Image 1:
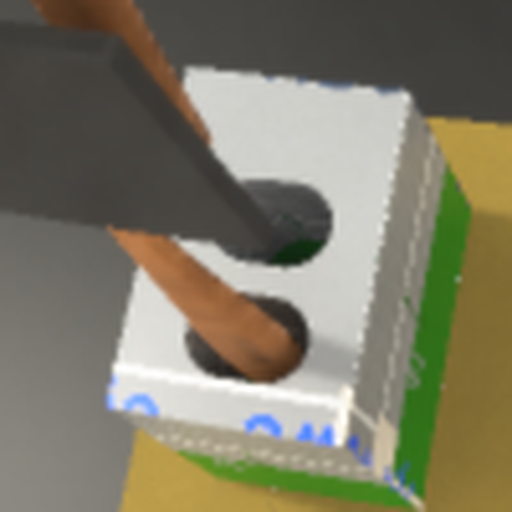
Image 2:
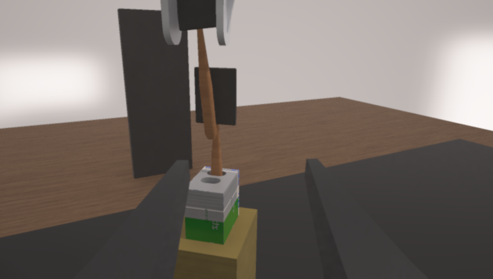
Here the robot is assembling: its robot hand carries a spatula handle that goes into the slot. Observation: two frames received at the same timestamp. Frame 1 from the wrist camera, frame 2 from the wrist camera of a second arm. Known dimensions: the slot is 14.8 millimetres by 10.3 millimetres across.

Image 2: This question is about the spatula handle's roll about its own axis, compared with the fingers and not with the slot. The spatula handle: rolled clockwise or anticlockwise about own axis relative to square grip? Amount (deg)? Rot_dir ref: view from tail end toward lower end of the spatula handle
Clockwise, 16°

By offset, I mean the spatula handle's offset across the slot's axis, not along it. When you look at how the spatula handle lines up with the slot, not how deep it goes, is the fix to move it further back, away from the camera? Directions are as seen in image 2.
No

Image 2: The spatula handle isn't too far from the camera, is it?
Yes, it is.

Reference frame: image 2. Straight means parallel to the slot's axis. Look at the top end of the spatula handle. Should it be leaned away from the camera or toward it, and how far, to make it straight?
Toward the camera, 2 degrees

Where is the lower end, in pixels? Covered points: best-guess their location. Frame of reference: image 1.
(178, 150)

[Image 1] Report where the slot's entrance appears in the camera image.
(271, 222)

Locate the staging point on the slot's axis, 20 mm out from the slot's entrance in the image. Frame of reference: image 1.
(216, 156)

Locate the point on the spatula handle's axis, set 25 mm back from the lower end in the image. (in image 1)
(107, 41)

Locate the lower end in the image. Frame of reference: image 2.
(211, 138)

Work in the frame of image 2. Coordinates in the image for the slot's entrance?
(210, 180)

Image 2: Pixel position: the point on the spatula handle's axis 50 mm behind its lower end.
(203, 66)

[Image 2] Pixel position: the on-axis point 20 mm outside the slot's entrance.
(210, 154)

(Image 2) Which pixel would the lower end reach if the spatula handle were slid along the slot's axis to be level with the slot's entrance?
(212, 178)

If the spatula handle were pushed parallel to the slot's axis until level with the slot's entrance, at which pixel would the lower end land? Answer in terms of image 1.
(266, 250)
